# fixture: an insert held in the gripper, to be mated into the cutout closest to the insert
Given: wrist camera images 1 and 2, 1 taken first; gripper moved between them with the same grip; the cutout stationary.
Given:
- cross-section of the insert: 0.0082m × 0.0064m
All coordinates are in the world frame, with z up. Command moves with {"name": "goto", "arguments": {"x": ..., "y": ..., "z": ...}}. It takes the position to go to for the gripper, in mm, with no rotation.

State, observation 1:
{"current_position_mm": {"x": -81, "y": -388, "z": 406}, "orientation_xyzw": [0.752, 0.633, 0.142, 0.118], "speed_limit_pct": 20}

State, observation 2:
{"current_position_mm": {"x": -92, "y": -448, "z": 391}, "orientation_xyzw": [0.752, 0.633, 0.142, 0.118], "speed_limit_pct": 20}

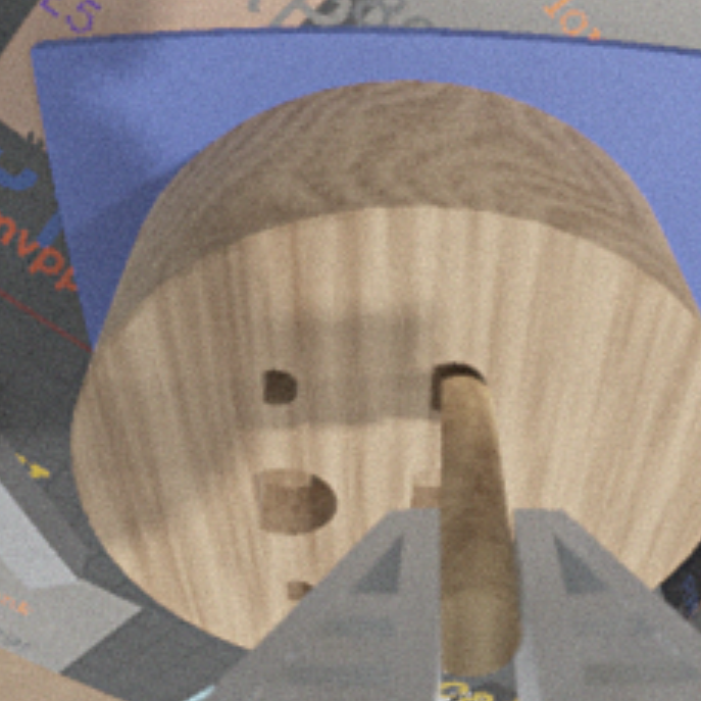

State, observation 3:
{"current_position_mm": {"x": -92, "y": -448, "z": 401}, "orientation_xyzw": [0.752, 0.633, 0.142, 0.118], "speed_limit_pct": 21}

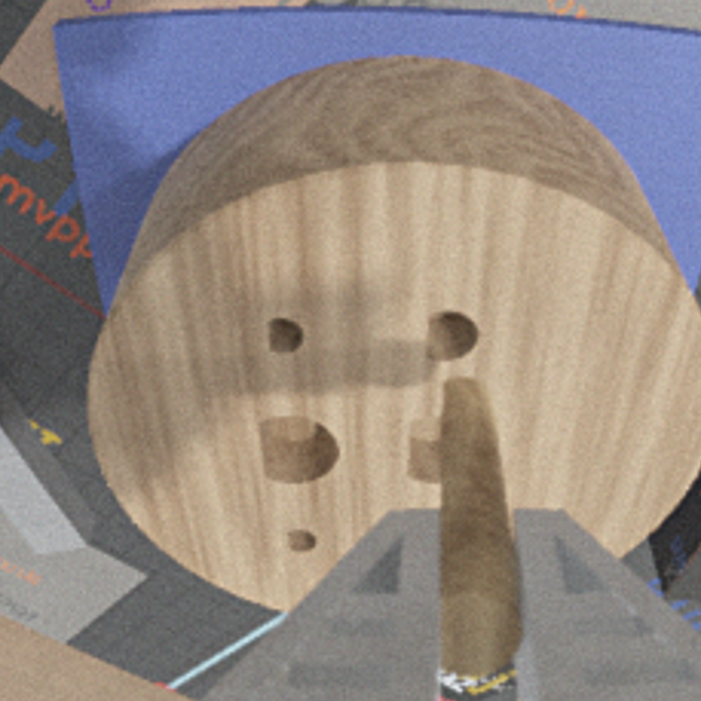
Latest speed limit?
21%

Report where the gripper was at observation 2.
{"x": -92, "y": -448, "z": 391}

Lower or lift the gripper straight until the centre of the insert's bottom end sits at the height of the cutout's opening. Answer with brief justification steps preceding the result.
Now at {"x": -92, "y": -448, "z": 401}
Move by {"x": 0, "y": 0, "z": -13}
x: -92 + 0 = -92
y: -448 + 0 = -448
z: 401 - 13 = 388
Final answer: {"name": "goto", "arguments": {"x": -92, "y": -448, "z": 388}}

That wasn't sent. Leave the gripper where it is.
{"name": "goto", "arguments": {"x": -92, "y": -448, "z": 401}}
